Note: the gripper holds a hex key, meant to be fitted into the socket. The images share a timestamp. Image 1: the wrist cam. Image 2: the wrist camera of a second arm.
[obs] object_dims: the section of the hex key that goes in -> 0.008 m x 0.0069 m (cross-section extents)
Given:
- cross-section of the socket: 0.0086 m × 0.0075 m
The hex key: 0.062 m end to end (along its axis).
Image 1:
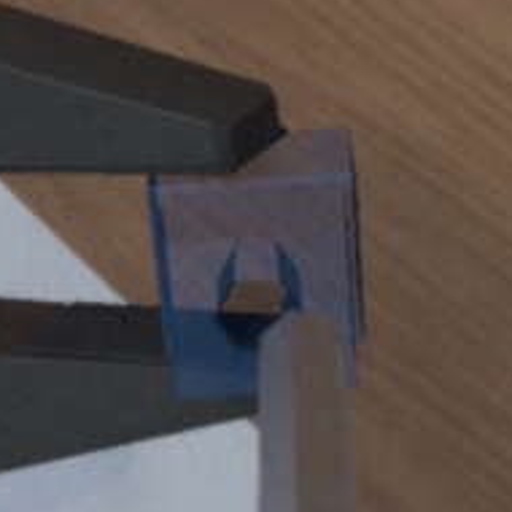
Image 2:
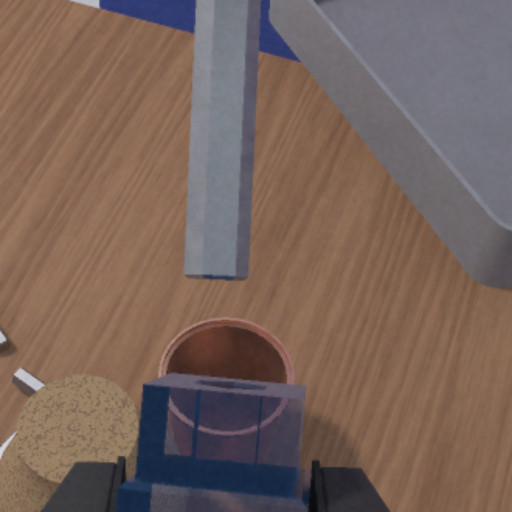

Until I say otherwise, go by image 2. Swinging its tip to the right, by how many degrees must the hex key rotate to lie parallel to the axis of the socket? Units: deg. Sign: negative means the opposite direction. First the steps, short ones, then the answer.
Tip at [216, 279]
30 mm back along its center line: [227, 35]
If it were straight, that would be at [236, 36]
The difference has a component of 9.7 px to the left
At about 8.13 px/mm, that's 9.7 / 8.13 = 1.2 mm
Its back end leans asin(1.2 / 30) = 2° that way, so its tip points to the right
Answer: -2
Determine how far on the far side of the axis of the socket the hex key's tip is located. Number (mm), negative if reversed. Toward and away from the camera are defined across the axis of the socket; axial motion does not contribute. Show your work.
Image 2: tip at [216, 279], socket at [230, 385]
Image 1: tip at [301, 345], socket at [259, 317]
Let g be the gap along the axis, d the offset away from image 2's camera, and s the offset to the right in image 2
s ≈ -2.9 mm
In image 2 it looks 12.7 mm out along the axis: 1.0 g + 0.09 d = 12.7
In image 1 it looks 3.8 mm across the axis (right is positive): 0.99 d + 0.16 s = 3.8
Solving: g = 12.3 mm, d = 4.3 mm
Answer: 4.3
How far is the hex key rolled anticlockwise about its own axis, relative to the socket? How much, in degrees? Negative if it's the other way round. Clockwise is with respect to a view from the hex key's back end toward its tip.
-18
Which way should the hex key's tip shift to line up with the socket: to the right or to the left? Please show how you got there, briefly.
Tip at [216, 279], socket at [230, 385]
Gap along the axis ≈ 12.4 mm
Pushed straight in, it lands at [207, 379]
Its miss has a component of 23.8 px to the left
Scale that way ≈ 8.3 px/mm
Offset = 23.8 / 8.3 = 2.9 mm
Answer: Right
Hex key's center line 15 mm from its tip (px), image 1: [305, 425]
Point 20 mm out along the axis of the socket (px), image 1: [262, 422]
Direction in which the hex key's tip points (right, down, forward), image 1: [0.05, -0.39, 0.92]
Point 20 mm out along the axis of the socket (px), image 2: [245, 216]
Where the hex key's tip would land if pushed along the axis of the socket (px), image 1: [297, 284]
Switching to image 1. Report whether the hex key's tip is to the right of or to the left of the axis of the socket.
Right
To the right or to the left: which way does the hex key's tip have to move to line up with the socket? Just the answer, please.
Left
